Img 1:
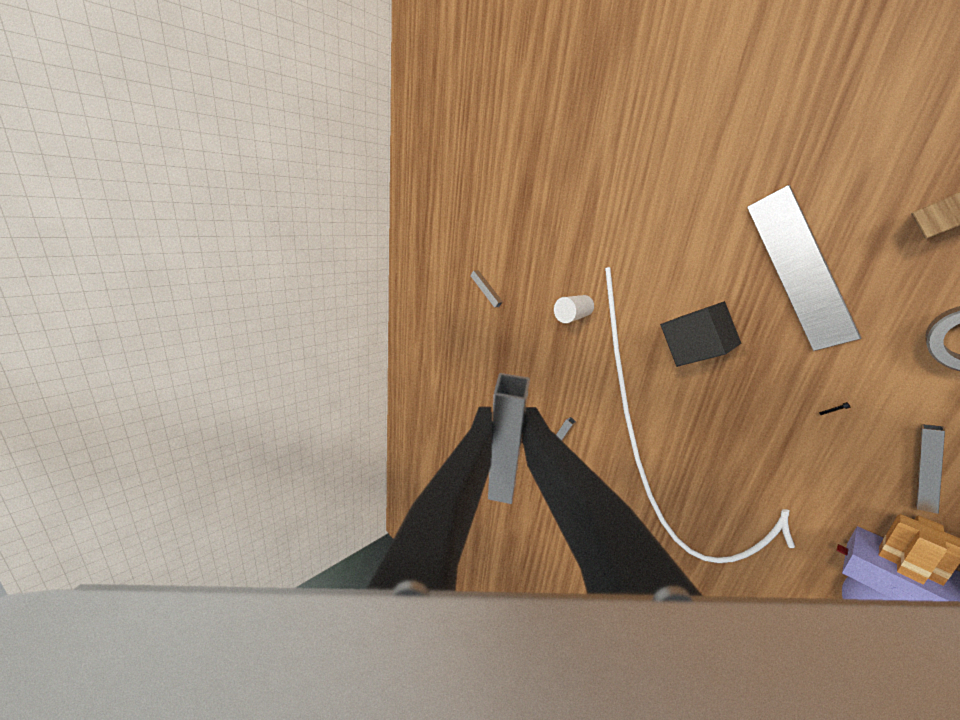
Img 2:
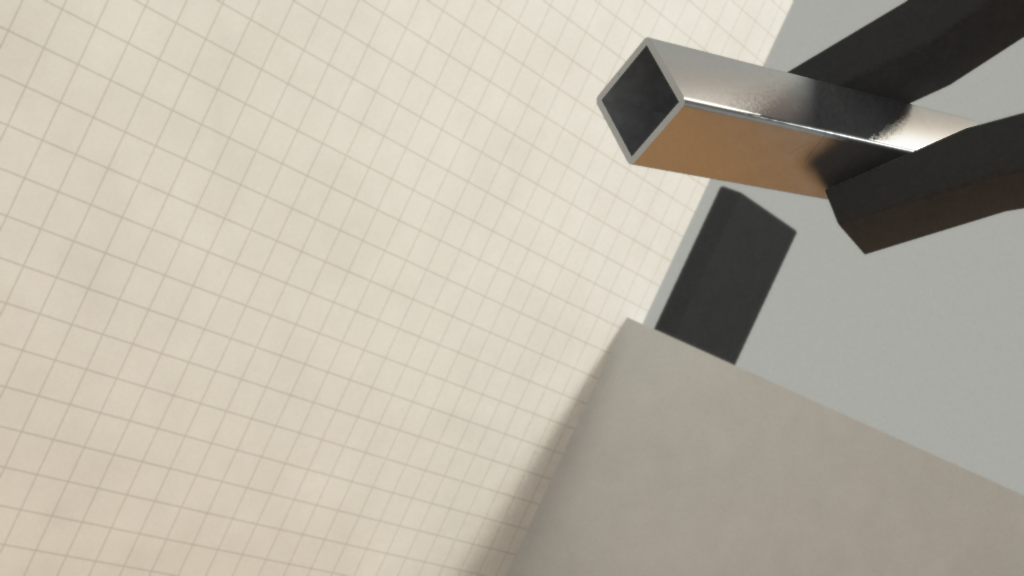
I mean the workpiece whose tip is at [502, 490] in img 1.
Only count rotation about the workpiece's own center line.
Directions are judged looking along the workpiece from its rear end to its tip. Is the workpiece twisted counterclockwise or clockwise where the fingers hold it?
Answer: Clockwise
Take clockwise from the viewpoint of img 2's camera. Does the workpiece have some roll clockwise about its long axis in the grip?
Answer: No
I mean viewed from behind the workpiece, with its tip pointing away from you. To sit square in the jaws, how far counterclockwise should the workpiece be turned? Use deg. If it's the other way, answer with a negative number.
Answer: 11.1
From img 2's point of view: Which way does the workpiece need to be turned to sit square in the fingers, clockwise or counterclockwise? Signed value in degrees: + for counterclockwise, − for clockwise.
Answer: -11.1
